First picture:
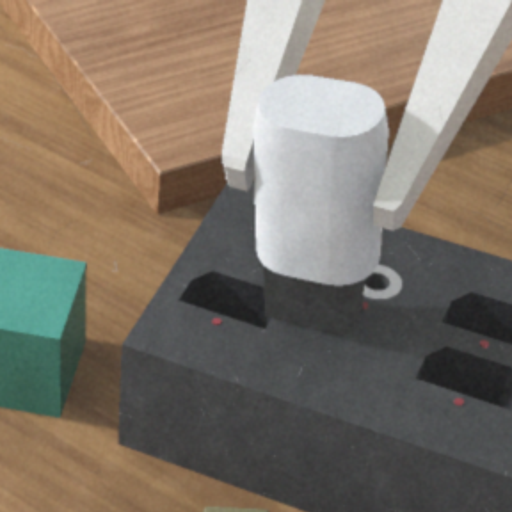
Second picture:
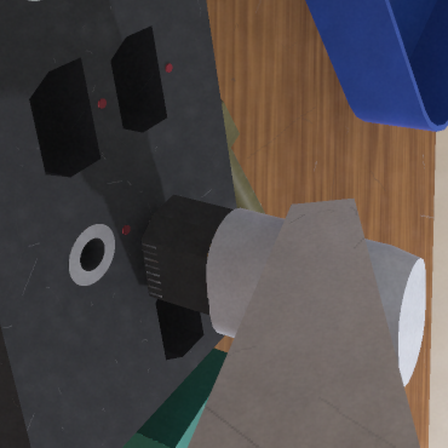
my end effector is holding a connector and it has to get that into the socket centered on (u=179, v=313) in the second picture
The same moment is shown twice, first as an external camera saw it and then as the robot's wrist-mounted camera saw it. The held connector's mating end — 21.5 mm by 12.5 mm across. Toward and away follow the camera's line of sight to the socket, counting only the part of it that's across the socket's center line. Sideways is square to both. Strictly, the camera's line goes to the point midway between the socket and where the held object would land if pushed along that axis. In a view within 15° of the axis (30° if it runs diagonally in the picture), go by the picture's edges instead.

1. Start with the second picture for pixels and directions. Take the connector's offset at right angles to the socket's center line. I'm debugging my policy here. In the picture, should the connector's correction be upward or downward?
Downward
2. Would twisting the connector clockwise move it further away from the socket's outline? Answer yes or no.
No
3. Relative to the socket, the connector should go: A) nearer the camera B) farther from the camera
B
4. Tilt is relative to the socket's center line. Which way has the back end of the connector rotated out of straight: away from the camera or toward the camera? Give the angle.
Away from the camera, 7°
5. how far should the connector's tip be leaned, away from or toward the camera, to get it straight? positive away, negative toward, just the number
+7°
